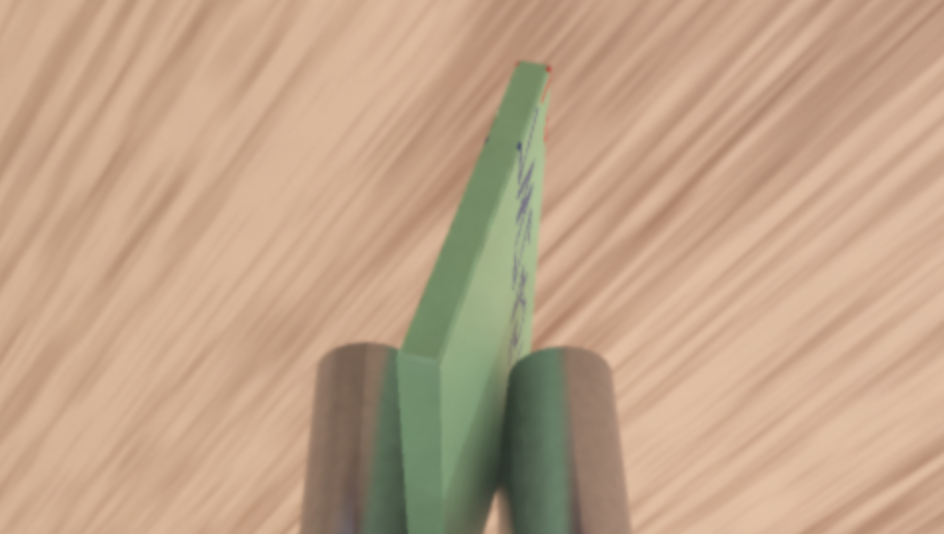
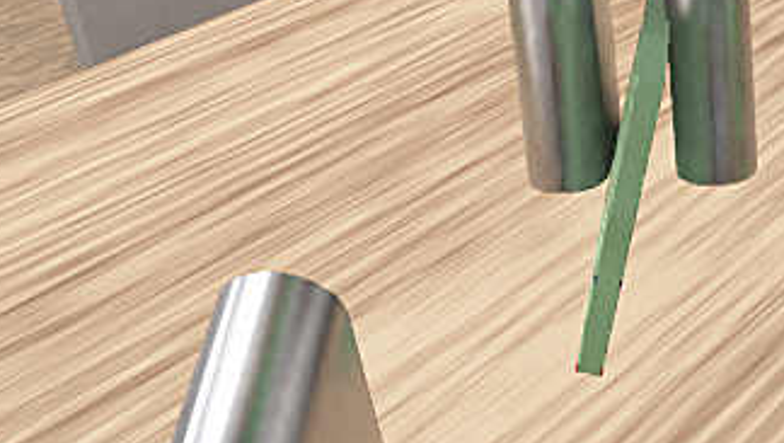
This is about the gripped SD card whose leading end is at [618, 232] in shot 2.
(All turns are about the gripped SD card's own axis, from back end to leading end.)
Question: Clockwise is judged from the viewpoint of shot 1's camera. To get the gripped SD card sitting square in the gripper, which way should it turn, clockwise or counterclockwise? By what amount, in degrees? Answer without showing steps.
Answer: 15.8 degrees counterclockwise
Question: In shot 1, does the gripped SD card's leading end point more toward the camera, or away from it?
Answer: toward
